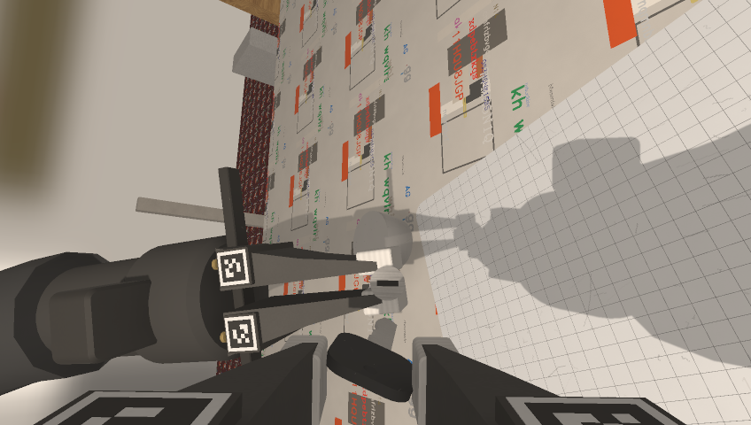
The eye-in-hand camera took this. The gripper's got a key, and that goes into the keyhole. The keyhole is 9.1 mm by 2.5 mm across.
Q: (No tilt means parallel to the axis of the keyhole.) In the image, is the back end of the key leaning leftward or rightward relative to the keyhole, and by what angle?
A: Leftward, 5°
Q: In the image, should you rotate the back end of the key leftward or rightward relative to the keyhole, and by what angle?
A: Rightward, 5°
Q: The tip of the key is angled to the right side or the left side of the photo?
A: It is angled to the right side.
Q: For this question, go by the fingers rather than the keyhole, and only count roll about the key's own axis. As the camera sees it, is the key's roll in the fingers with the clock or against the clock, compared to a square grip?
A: with the clock
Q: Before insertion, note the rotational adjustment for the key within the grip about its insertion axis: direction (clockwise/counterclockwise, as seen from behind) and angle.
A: Counterclockwise, 22°
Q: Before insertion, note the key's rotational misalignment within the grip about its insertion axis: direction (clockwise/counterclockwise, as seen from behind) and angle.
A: Clockwise, 22°
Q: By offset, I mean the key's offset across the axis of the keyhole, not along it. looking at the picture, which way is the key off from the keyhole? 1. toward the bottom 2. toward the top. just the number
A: 1
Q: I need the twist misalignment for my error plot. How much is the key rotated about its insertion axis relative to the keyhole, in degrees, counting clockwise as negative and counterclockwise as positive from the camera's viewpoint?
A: -22°
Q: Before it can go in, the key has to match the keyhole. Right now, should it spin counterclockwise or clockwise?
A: counterclockwise
